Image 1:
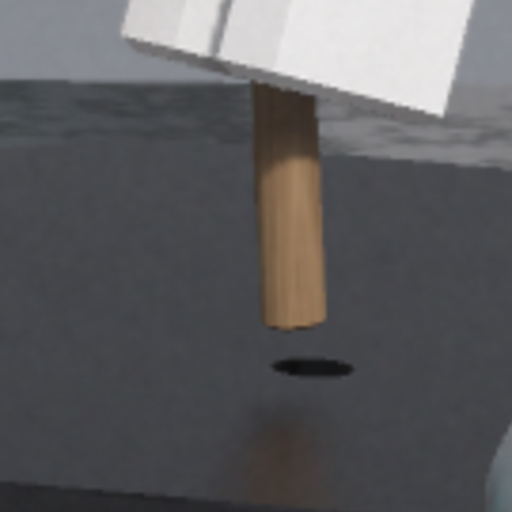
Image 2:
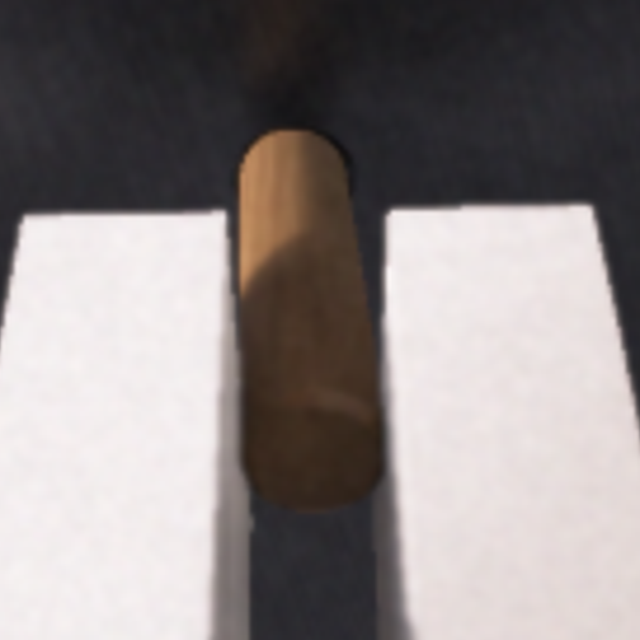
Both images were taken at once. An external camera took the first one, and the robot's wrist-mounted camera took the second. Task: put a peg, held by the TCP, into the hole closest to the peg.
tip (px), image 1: (293, 323)
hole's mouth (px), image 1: (313, 367)
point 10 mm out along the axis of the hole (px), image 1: (319, 262)
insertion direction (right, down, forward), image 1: [-0.07, 0.99, 0.12]
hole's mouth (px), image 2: (294, 178)
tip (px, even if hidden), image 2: (292, 174)
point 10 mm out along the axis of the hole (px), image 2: (294, 265)
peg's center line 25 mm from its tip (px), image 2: (311, 408)
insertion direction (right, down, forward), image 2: [0.02, -0.48, 0.88]
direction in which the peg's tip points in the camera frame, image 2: [-0.01, -0.39, 0.92]
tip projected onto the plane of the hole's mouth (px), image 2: (292, 139)
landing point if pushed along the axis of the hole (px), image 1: (290, 371)

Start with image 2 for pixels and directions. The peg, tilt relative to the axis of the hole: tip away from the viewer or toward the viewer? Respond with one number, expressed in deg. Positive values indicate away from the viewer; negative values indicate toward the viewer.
6

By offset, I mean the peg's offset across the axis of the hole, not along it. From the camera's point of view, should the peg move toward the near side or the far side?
Toward the far side.

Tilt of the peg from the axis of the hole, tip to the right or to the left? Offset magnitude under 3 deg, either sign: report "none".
none

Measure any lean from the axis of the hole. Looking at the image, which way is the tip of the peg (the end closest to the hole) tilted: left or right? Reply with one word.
left

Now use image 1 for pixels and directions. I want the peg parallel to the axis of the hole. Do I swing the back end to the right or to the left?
right

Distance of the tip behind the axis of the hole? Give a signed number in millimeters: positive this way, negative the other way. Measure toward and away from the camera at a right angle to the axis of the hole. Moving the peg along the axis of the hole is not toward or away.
-1.9
